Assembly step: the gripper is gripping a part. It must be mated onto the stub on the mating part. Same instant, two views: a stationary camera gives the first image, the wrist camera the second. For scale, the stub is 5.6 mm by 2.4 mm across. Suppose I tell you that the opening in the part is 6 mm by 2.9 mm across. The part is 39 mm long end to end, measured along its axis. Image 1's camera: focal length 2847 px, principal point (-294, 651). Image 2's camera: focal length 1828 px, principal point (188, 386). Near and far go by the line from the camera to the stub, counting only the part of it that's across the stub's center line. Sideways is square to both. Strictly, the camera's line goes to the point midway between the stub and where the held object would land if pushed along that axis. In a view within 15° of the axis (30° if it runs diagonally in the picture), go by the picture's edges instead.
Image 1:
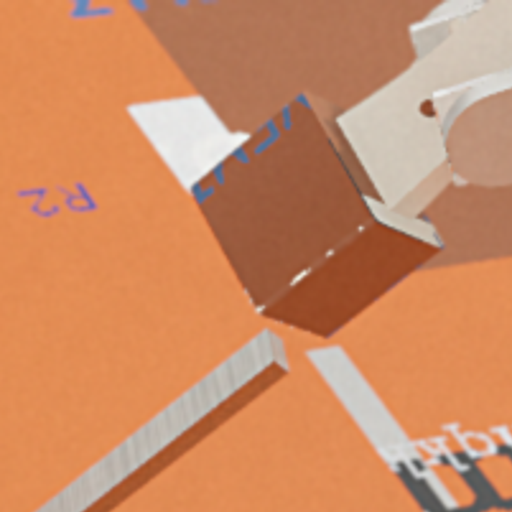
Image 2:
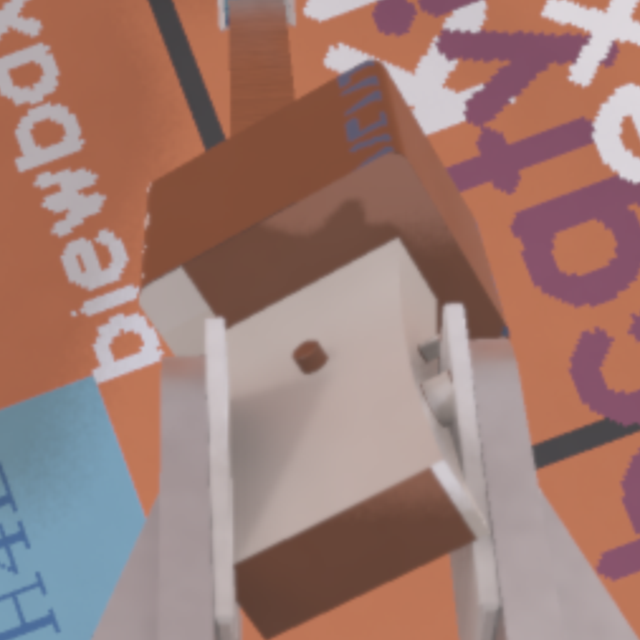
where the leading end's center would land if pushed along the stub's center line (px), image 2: (309, 178)
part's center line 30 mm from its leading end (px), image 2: (340, 449)
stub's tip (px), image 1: (278, 350)
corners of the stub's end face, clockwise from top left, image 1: (266, 328), (282, 340), (289, 372), (274, 360)
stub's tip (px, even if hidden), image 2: (274, 290)
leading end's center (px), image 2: (312, 208)
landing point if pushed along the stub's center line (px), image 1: (222, 292)
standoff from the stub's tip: 4.9 mm
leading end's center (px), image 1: (257, 264)
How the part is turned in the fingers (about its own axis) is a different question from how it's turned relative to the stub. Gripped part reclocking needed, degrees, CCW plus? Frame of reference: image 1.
-28°
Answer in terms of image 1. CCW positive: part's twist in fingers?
+28°
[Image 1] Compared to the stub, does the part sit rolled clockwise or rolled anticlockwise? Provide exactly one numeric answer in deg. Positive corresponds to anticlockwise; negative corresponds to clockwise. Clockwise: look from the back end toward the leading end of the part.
28
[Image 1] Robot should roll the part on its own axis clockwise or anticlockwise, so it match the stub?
clockwise
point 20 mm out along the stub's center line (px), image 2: (283, 438)
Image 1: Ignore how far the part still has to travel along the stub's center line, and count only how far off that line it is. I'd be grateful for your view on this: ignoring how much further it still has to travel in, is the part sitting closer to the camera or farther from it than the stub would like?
closer
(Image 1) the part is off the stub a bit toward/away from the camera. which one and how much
toward, 2.3 mm
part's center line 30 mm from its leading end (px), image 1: (488, 76)
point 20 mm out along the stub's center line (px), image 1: (427, 232)
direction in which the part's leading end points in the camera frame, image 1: [-0.66, 0.54, 0.53]
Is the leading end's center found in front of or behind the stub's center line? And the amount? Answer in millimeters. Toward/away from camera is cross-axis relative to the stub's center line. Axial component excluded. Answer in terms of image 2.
in front, 8.1 mm
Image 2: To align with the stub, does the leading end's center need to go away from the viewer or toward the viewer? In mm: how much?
away, 8.1 mm
